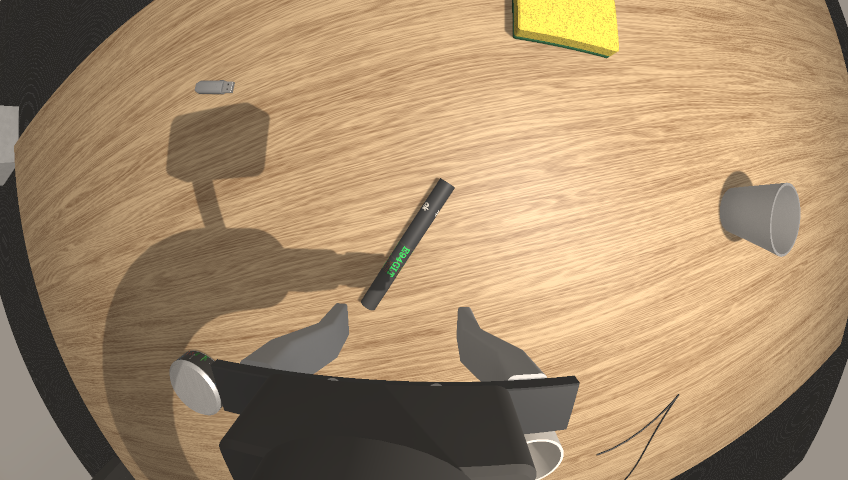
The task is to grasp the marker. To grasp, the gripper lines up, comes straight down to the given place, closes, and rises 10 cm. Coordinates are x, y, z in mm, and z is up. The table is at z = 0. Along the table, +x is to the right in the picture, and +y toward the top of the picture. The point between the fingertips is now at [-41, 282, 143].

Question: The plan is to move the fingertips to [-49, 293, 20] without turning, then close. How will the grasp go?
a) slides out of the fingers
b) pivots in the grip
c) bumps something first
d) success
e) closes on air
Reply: e

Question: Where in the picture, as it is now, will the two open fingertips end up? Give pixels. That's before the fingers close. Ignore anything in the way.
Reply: [370, 252] and [437, 253]
